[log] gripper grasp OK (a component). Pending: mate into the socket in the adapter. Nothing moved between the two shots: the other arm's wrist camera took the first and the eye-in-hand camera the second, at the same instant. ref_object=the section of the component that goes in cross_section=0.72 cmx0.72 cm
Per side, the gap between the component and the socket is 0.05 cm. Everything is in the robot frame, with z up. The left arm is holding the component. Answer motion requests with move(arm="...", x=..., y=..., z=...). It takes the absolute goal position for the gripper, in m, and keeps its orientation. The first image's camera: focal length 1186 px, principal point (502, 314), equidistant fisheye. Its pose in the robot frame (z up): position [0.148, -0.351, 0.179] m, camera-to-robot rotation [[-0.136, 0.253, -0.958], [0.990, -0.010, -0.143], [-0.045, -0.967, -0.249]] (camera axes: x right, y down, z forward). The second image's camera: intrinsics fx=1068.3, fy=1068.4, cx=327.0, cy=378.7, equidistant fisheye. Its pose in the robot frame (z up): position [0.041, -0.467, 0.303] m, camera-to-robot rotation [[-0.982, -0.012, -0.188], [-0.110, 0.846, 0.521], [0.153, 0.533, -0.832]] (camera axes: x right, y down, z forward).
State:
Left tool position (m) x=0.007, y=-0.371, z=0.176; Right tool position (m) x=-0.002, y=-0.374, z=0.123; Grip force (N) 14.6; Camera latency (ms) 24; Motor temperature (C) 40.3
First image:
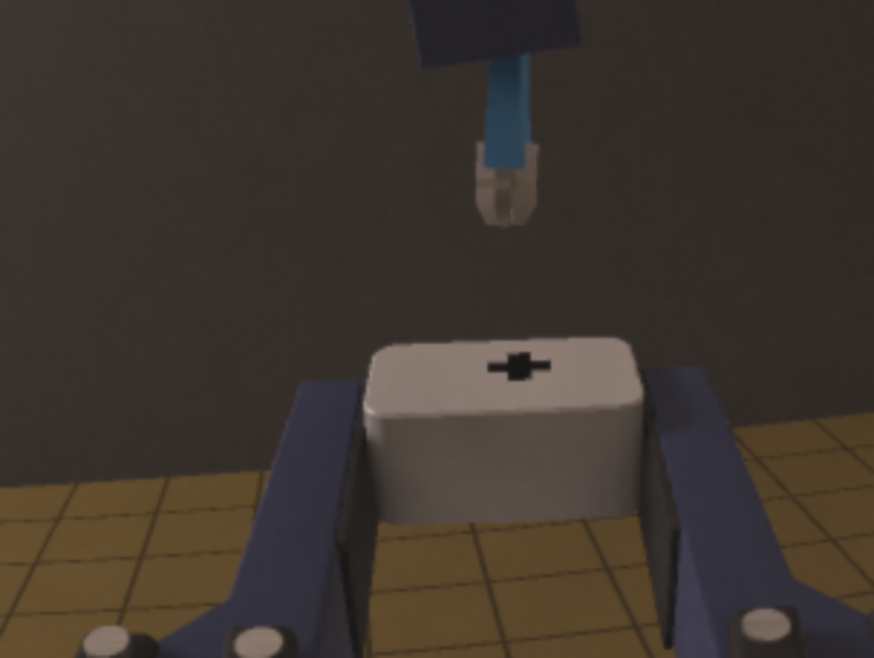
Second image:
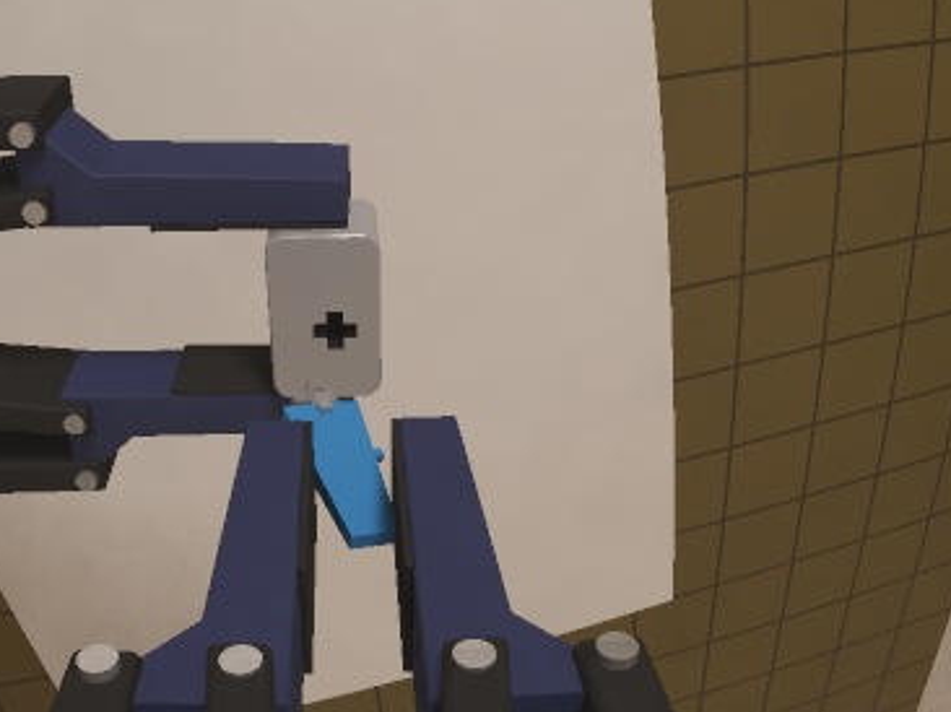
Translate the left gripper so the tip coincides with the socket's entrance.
move(arm="left", x=-0.001, y=-0.371, z=0.156)
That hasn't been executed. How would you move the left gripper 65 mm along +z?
move(arm="left", x=0.007, y=-0.371, z=0.241)
